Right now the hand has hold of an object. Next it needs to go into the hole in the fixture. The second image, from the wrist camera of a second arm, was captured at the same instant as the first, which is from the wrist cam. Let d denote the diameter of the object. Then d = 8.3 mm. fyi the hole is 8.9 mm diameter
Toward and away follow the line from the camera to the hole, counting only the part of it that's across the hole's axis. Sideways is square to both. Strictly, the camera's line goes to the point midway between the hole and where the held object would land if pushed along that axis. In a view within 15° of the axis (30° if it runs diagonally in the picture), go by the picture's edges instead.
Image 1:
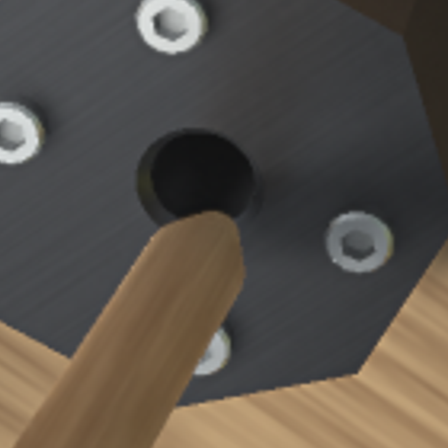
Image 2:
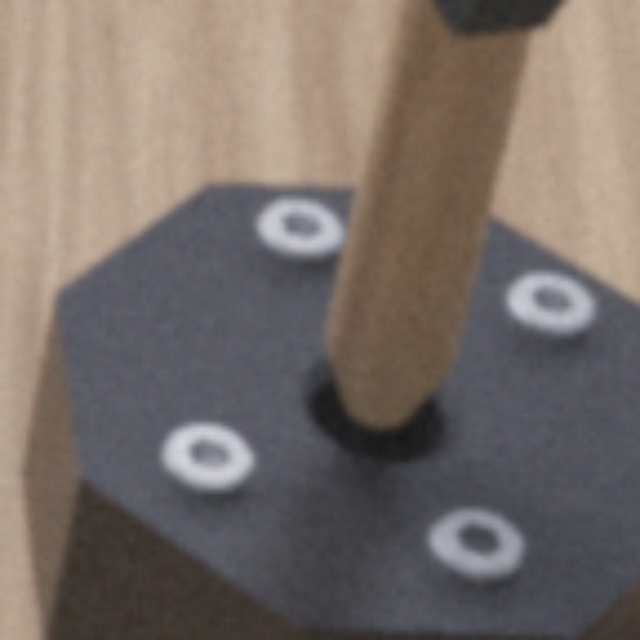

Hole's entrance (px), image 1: [199, 185]
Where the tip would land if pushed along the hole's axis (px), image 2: [368, 435]
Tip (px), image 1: [214, 233]
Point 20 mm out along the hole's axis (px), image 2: [447, 177]
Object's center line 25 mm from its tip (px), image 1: [99, 423]
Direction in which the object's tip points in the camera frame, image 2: [-0.04, 0.80, 0.60]
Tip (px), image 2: [376, 406]
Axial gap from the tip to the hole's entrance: 2.6 mm
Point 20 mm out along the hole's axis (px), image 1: [130, 333]
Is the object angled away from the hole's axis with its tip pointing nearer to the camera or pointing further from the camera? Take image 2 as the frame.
Nearer
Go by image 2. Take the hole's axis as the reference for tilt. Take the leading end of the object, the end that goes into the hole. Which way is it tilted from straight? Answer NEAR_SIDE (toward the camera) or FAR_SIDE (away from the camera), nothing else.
NEAR_SIDE
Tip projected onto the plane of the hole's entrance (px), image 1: [222, 215]
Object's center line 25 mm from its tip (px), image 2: [448, 91]
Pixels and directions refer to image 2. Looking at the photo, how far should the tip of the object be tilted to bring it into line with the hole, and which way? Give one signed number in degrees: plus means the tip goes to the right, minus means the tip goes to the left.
-2°
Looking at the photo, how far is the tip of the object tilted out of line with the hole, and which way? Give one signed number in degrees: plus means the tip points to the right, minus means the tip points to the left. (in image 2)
2°
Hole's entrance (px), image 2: [382, 404]
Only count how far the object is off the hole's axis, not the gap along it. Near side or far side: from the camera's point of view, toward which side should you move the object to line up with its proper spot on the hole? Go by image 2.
Far side
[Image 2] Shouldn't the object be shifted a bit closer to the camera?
No
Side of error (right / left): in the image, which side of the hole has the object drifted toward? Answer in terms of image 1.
Right
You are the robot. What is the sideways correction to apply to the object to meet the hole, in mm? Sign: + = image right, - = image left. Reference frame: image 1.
-2.8 mm
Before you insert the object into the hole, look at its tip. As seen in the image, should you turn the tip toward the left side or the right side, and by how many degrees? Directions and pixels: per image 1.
The left side, 5 degrees
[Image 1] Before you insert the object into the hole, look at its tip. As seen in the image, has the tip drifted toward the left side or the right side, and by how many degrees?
The right side, 5 degrees
